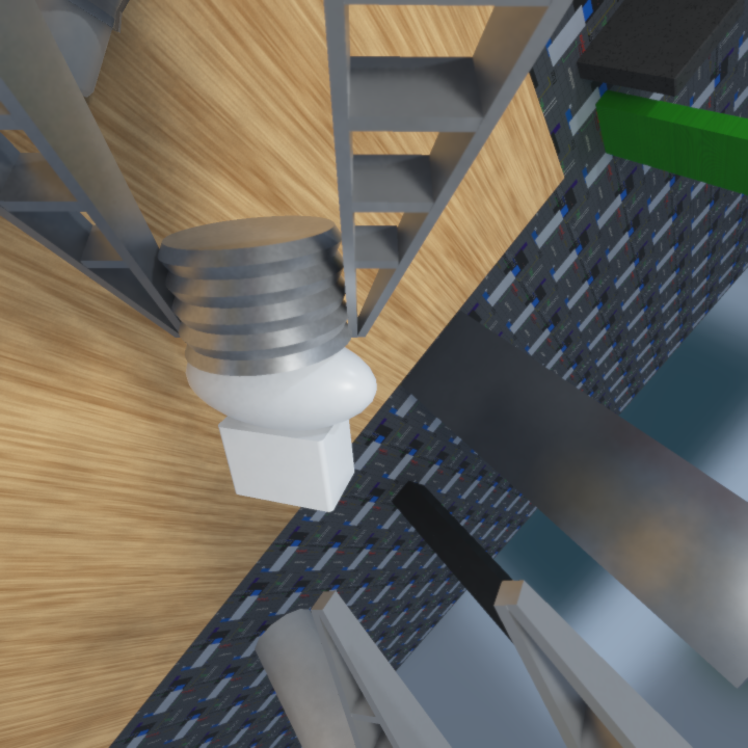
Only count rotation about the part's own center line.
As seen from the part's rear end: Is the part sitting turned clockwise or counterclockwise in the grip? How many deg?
19° clockwise

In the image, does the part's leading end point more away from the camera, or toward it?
Away

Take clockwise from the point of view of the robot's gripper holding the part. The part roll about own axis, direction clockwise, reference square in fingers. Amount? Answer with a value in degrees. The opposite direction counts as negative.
19
